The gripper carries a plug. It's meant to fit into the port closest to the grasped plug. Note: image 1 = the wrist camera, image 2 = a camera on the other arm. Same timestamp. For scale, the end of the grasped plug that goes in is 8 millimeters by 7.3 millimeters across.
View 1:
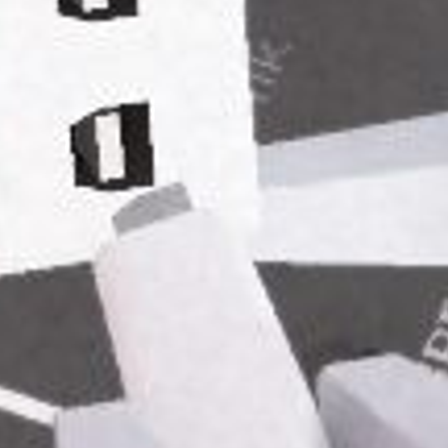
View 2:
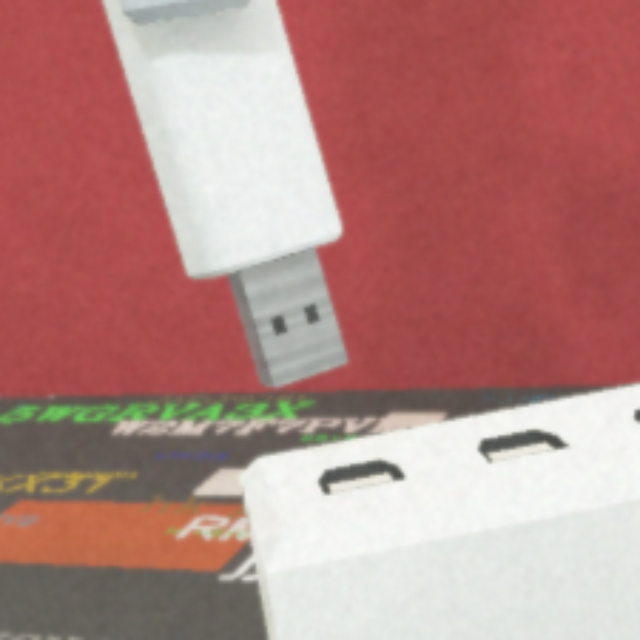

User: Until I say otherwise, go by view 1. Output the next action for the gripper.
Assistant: Swing the plug's back end 6° right and 7° up in the image, pivoting on its leading end. Twist it 14° clockwise, as seen from its back end. Move the plug 1.3 mm left and 4.3 mm up in the image. Then guide it straight in.
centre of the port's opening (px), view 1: (112, 149)
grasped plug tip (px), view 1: (157, 229)
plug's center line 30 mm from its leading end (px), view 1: (217, 400)
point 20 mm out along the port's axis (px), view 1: (169, 211)
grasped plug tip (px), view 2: (300, 374)
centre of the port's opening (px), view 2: (359, 475)
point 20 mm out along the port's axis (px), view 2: (329, 286)
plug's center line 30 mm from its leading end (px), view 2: (212, 80)
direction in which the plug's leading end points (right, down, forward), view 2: [0.29, 0.95, 0.14]
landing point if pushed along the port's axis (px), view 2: (318, 485)
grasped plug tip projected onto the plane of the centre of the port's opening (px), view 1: (124, 191)
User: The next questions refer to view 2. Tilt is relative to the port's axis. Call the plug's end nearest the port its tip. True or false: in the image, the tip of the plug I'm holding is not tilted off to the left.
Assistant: True
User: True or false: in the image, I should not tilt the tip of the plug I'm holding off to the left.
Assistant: False
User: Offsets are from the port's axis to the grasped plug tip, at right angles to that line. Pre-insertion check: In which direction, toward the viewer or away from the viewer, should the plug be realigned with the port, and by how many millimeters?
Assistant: Away from the viewer, 1.2 mm
